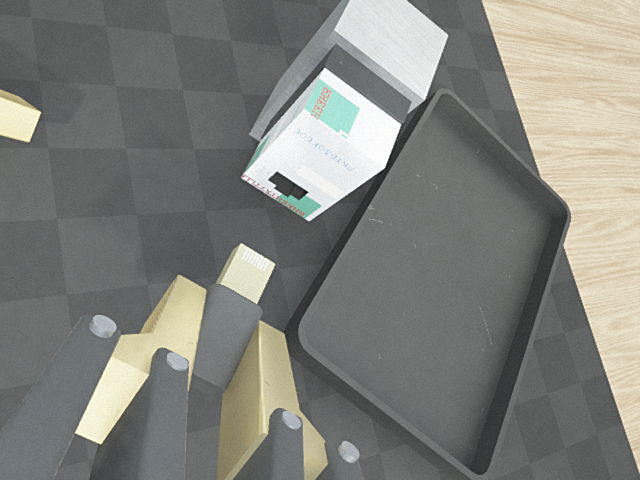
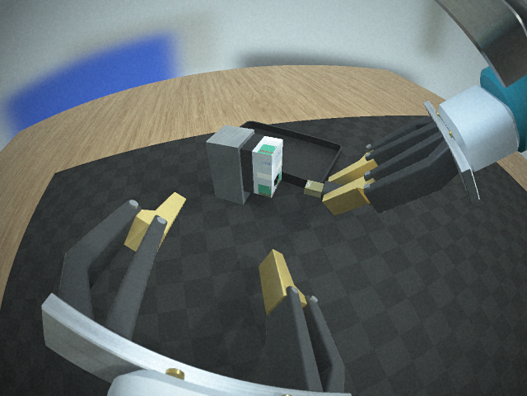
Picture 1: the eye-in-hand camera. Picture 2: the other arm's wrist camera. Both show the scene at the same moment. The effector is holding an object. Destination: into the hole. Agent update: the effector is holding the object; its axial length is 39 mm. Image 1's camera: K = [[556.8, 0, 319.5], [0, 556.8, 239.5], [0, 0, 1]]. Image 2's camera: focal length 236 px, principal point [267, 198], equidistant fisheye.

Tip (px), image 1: [254, 256]
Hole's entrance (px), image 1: [288, 186]
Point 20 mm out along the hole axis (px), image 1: [263, 236]
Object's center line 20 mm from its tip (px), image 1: [225, 316]
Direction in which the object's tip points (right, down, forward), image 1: [0.34, -0.80, 0.49]
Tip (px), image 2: [305, 186]
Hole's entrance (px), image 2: [276, 179]
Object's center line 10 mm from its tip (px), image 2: [316, 189]
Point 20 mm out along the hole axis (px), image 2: [298, 184]
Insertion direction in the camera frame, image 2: [-0.93, -0.25, 0.26]
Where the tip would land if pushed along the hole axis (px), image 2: [276, 179]
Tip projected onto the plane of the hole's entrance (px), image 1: [288, 186]
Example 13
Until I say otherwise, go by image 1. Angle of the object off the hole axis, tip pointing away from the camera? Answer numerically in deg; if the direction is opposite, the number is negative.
0.0
